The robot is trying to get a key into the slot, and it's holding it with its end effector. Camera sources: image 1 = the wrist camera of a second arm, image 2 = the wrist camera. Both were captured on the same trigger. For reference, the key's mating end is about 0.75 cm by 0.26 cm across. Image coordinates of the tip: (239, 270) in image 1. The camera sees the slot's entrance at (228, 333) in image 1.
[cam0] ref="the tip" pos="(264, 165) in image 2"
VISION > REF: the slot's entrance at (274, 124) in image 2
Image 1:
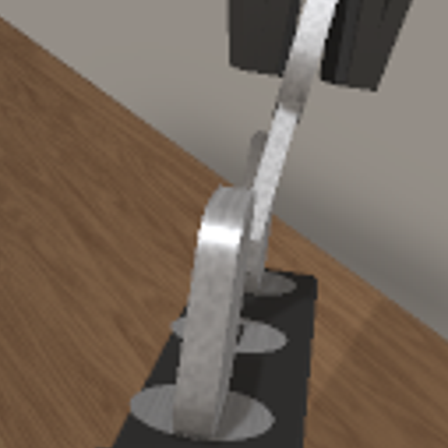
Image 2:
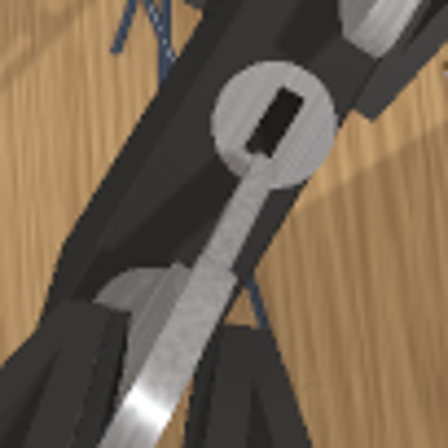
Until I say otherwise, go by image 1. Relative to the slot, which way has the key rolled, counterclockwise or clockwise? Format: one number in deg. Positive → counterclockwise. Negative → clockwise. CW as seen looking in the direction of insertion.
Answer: 2.9
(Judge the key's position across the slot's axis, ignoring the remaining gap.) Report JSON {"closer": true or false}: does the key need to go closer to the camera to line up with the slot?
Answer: {"closer": true}
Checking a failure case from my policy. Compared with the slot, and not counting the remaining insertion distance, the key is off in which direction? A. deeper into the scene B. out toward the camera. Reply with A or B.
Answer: A
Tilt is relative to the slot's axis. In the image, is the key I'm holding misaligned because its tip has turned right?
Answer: No
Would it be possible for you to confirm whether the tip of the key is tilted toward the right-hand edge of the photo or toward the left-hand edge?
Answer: It is tilted toward the left-hand edge.
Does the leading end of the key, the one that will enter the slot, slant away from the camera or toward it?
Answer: toward
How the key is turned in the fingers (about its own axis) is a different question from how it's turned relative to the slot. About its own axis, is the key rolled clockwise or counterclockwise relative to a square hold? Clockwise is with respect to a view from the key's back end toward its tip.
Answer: Clockwise
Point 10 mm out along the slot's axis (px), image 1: (241, 242)
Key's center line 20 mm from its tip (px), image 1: (288, 109)
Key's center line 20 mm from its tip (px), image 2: (189, 310)
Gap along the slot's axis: 6.5 mm
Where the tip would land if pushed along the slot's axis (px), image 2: (265, 138)
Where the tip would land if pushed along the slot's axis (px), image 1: (231, 328)
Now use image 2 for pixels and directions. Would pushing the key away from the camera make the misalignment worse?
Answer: Yes
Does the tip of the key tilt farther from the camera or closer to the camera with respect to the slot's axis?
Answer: Closer
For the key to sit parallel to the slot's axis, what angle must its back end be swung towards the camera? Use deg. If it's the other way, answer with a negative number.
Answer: 15.6
